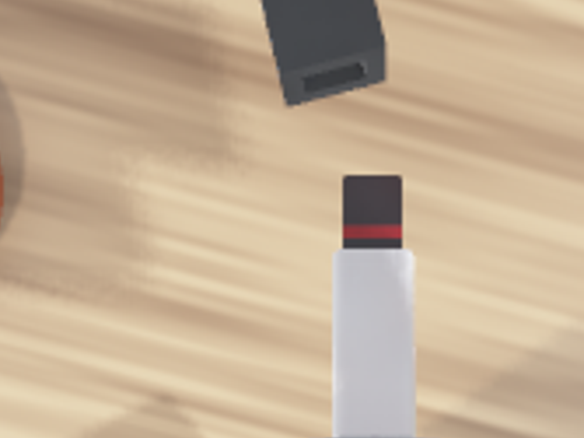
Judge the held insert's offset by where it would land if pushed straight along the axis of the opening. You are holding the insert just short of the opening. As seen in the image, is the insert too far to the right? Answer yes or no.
Yes
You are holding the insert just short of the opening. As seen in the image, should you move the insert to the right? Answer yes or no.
No
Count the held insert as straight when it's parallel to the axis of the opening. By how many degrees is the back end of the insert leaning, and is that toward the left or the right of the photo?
12°, toward the left.
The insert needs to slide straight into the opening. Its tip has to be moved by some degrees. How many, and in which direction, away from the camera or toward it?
13 degrees, toward the camera.
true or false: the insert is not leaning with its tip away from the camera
false
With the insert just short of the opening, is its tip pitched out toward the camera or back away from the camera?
Back away from the camera
